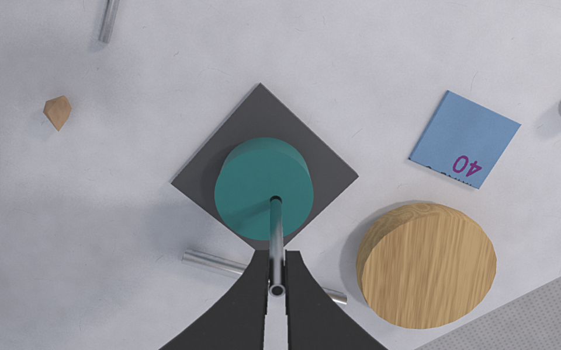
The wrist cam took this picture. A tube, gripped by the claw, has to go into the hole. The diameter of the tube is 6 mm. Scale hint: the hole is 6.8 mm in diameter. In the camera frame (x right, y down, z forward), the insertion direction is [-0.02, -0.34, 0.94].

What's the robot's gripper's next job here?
It's lined up and straight, so guide it straight in.
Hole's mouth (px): (275, 201)
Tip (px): (275, 204)
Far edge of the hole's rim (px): (275, 207)
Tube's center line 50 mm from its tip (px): (276, 254)
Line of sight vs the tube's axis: 25 deg
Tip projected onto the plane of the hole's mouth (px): (275, 201)
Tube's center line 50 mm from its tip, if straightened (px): (276, 254)
